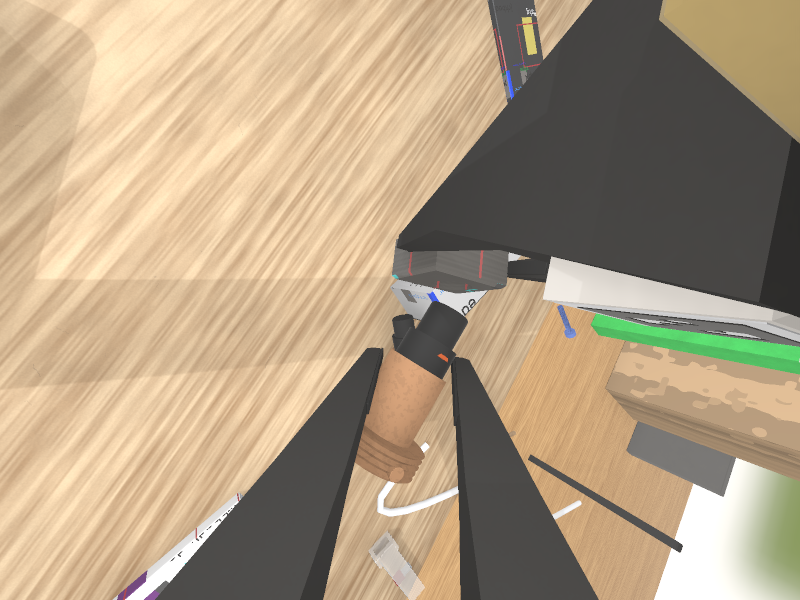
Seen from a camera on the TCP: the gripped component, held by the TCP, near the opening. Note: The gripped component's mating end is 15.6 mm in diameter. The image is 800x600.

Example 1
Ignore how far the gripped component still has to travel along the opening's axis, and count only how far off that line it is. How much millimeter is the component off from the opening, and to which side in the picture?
0.7 mm to the right
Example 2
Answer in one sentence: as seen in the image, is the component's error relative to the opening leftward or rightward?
Its error is rightward.
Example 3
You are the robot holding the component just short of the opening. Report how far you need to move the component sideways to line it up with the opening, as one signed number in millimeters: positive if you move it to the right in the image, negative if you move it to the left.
-0.7 mm
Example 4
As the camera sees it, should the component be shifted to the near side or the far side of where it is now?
the far side
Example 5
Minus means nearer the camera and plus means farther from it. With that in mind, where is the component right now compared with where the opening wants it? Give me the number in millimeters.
-4.3 mm
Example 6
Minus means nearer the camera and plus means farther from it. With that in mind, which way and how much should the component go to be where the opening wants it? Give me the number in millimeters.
+4.3 mm
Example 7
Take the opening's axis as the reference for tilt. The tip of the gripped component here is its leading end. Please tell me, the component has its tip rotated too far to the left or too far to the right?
Too far to the right.
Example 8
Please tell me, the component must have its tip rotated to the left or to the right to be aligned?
To the left.
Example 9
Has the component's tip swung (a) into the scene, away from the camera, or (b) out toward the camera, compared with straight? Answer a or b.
a
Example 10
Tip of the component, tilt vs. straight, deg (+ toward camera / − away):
-4°
